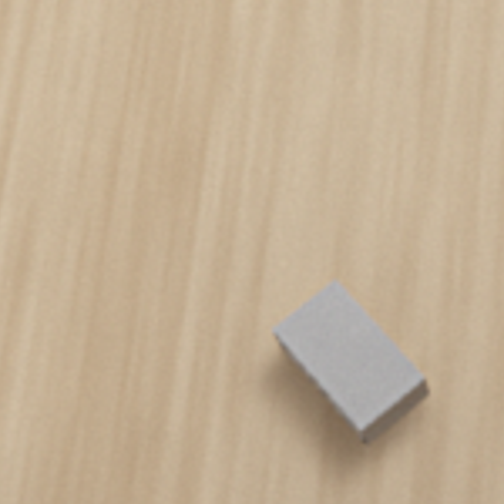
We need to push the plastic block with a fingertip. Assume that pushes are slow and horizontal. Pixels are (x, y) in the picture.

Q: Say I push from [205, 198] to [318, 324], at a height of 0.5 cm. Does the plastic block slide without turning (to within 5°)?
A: Yes.
